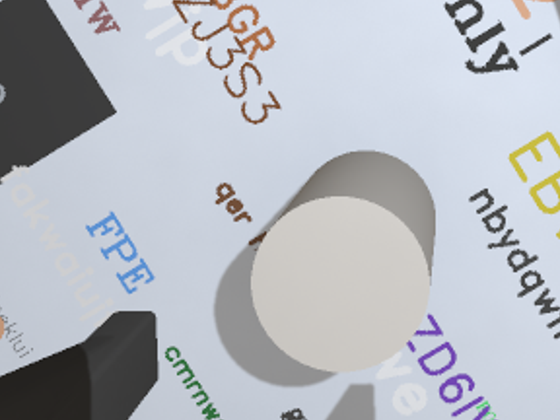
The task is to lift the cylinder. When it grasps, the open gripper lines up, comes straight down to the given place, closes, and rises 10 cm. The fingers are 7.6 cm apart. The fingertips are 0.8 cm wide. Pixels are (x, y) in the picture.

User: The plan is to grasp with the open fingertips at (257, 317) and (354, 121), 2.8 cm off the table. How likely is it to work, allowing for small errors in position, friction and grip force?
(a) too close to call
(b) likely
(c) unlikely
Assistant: a
